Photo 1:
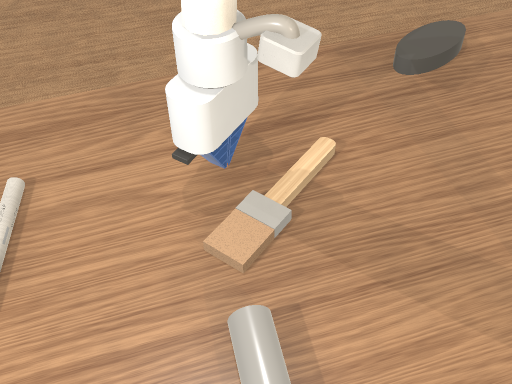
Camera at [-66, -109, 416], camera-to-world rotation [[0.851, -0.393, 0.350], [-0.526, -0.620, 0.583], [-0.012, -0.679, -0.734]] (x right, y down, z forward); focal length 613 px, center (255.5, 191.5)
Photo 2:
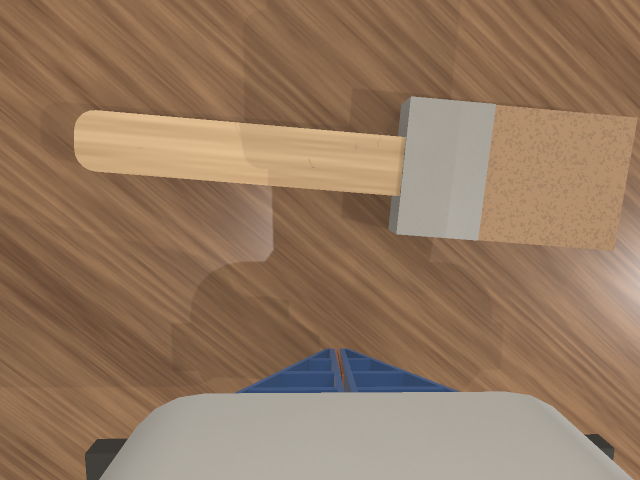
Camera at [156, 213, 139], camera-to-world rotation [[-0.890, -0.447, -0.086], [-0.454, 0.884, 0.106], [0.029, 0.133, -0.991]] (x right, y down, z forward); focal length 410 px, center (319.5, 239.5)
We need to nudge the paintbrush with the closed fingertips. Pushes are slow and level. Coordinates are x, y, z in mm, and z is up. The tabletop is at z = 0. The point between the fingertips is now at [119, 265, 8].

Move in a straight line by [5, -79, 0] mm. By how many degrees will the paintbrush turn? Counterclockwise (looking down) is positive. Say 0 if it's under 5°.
19
